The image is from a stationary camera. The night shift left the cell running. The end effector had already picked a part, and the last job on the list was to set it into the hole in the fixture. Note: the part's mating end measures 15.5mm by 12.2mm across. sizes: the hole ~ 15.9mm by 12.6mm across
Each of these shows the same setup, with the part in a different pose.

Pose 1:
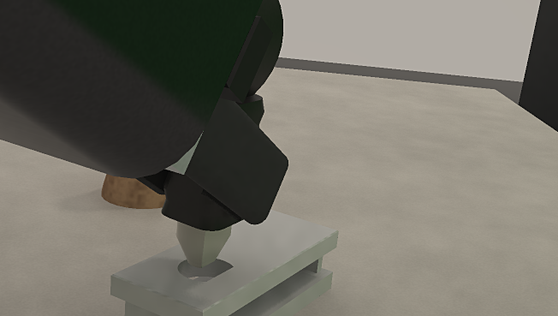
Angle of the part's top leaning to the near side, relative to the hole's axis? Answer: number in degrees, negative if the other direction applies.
1
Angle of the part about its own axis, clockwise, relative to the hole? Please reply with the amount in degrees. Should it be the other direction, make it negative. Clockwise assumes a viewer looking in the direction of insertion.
0
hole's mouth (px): [206, 269]
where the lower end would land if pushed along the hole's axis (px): [201, 265]
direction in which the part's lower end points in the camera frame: [-0.14, 0.92, 0.35]

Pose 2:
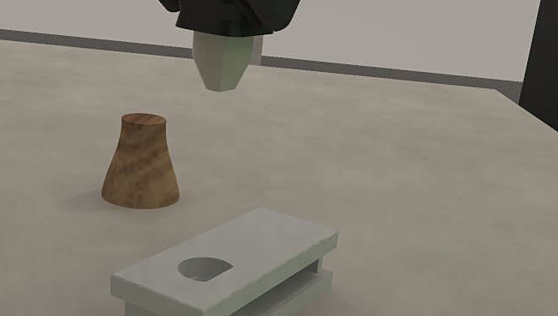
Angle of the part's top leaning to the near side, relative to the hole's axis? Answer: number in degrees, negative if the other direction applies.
0
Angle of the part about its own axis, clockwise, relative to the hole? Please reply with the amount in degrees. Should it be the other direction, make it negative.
0
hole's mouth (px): [206, 269]
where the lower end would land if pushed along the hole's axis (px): [206, 269]
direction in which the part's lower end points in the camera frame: [-0.11, 0.93, 0.34]

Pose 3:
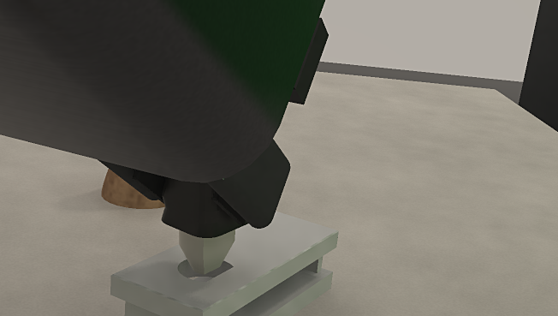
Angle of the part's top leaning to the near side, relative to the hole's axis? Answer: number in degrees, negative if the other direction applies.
2
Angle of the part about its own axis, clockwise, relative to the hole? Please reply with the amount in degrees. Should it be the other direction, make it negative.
6
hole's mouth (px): [206, 269]
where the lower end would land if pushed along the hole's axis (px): [206, 269]
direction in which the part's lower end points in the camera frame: [-0.08, 0.92, 0.38]

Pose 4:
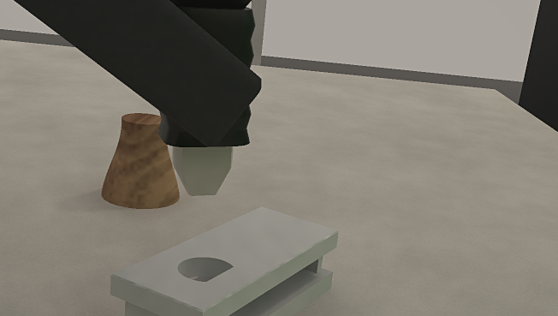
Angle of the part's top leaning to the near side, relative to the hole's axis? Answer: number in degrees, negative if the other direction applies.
-1
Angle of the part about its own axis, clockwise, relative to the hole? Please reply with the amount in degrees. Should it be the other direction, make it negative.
40
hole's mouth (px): [206, 269]
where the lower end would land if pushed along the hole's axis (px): [195, 272]
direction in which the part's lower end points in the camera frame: [-0.06, 0.95, 0.32]
